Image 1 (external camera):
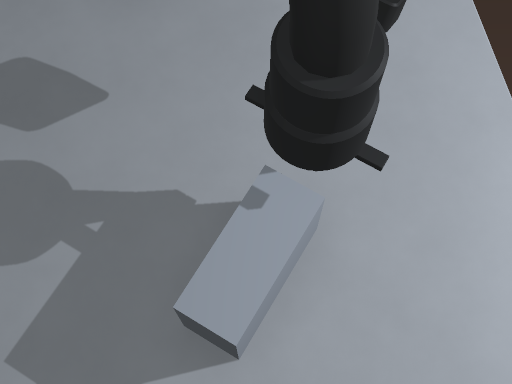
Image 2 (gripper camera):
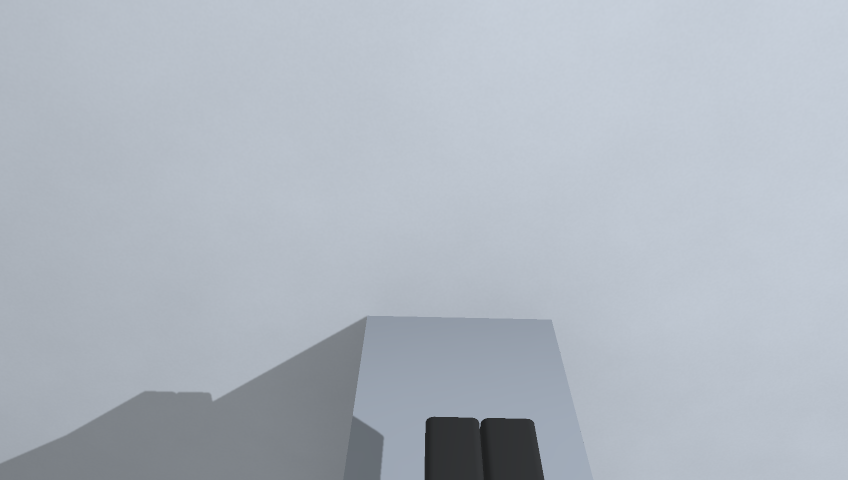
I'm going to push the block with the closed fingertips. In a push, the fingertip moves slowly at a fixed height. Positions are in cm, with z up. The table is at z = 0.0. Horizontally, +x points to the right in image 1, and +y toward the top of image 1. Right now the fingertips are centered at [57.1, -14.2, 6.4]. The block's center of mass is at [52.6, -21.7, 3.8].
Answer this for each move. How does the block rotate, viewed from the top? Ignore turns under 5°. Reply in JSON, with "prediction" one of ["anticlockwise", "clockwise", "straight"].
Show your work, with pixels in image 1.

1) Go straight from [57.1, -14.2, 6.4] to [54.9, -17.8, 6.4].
Center of mass: [251, 264]
Path: [309, 162] to [282, 205]
The line of the push goes through the center of mass.
That leaves almost no lever to turn it.
Answer: {"prediction": "straight"}
